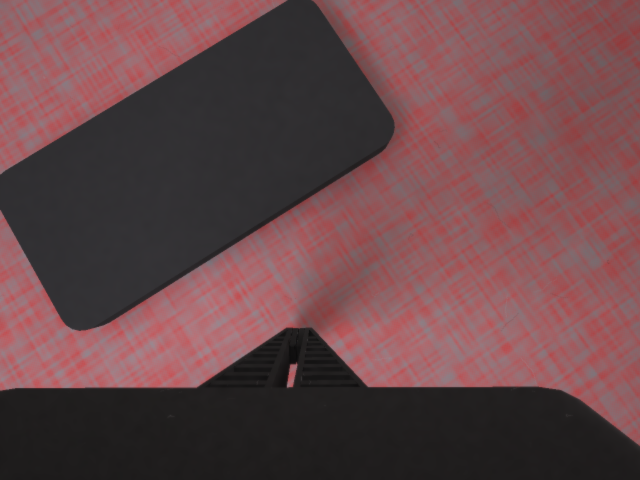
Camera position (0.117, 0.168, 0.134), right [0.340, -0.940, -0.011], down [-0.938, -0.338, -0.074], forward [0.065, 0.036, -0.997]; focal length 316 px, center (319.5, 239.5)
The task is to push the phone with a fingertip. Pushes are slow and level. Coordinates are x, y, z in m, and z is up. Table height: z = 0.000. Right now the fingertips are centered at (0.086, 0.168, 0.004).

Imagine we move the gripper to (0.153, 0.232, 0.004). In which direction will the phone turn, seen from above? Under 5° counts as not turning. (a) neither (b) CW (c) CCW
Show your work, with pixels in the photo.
The push goes from (299, 336) to (211, 131).
In the photo, it goes mostly up.
The center of mass is at (198, 161).
The push's line passes right of the center of mass.
Pushing up, right of the center of mass, turns it counterclockwise.
Answer: c

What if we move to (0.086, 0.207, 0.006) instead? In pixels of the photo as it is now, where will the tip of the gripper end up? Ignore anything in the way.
(208, 303)
